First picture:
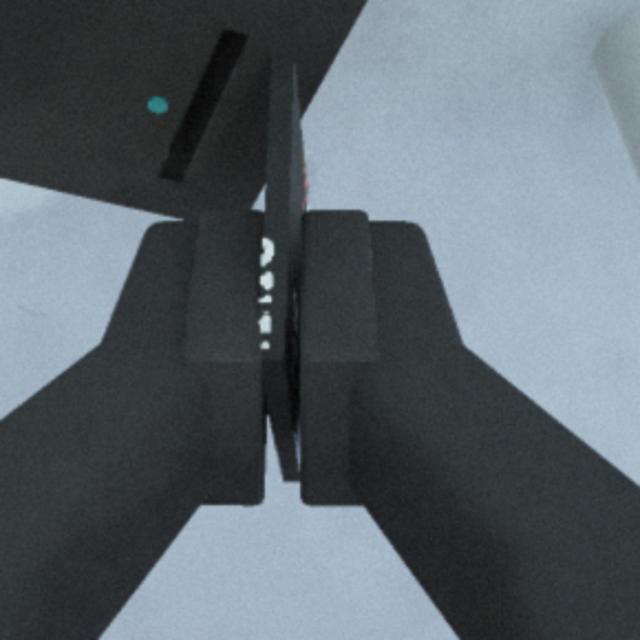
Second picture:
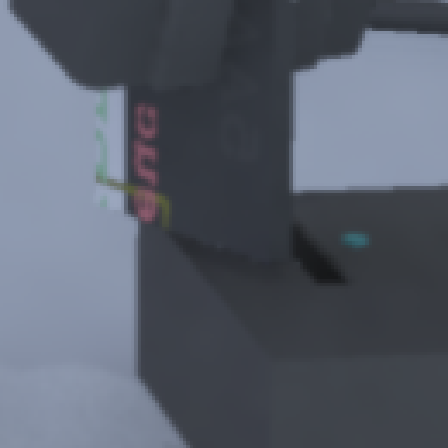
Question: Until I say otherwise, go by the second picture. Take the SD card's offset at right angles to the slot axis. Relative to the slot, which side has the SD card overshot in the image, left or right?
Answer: Left
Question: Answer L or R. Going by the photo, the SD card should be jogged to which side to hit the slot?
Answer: R
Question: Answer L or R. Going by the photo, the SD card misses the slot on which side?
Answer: L
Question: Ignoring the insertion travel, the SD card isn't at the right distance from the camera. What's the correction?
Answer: Move it farther from the camera.
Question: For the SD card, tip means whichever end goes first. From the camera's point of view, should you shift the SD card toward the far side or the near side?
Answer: The far side
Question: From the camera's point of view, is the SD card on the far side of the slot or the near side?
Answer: The near side
